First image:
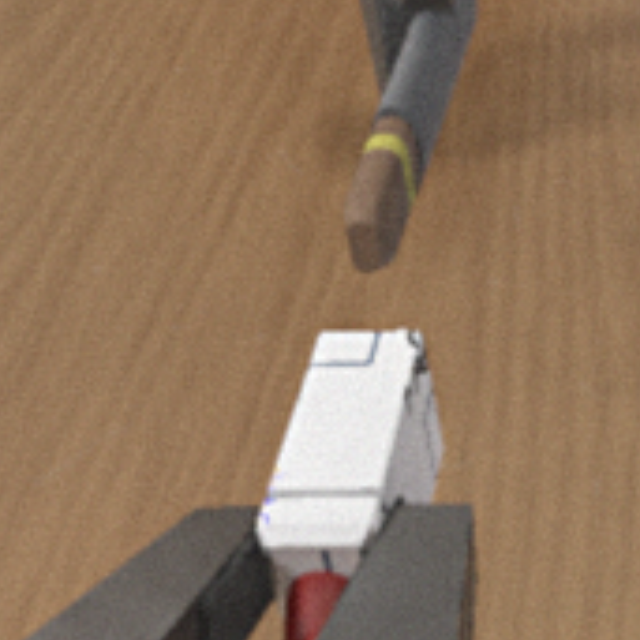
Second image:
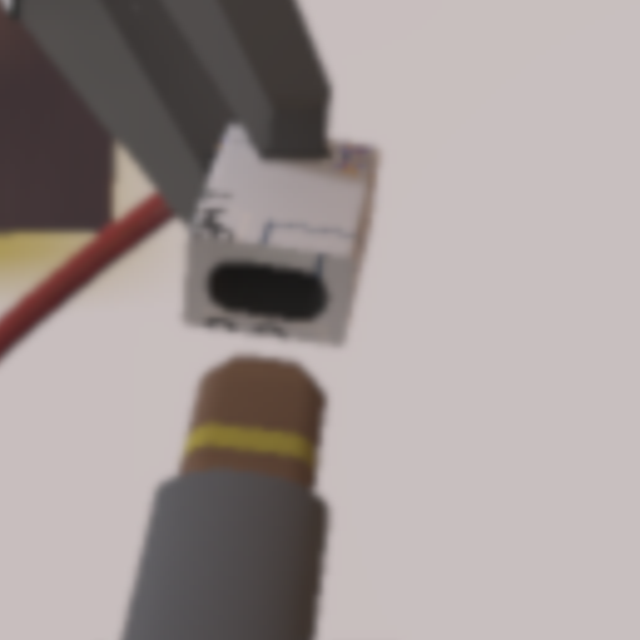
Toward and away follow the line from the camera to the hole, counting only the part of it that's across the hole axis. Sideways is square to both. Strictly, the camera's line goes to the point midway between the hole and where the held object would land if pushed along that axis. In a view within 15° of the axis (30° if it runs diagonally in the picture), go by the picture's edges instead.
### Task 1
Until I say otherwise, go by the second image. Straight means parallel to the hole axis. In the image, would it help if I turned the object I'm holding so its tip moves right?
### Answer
Yes
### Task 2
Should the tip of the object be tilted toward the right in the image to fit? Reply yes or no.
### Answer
yes
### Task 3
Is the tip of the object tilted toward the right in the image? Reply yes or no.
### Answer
no
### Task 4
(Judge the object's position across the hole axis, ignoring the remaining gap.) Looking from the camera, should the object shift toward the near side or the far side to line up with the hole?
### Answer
Far side
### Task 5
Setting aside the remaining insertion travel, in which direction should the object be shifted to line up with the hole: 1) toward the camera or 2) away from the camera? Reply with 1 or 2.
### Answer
2
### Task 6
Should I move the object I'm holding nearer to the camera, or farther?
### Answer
I should move it farther.
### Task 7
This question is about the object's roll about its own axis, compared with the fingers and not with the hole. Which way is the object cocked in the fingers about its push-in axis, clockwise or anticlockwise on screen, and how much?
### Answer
clockwise, 14°
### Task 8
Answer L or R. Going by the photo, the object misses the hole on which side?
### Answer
R
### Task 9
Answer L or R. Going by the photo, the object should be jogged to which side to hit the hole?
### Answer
L
